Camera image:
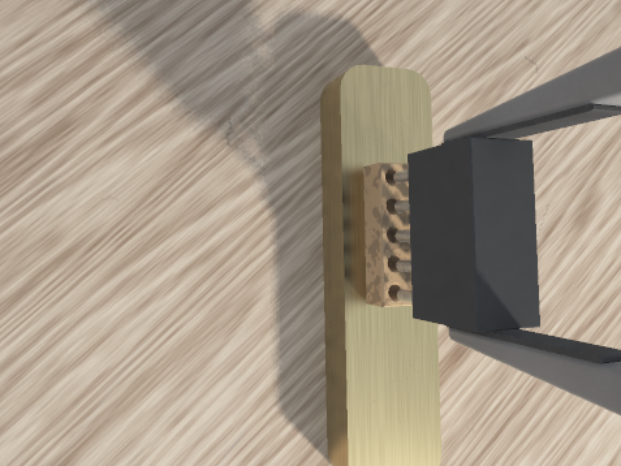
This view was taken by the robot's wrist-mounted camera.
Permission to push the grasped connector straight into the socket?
Yes. It's lined up and straight, so slide it straight in.
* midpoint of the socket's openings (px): [406, 234]
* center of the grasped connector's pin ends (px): [412, 235]
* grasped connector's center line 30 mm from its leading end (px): [503, 233]
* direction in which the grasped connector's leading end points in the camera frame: [-0.27, 0.04, 0.96]
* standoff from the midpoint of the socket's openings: 2.8 mm
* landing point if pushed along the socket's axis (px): [406, 236]
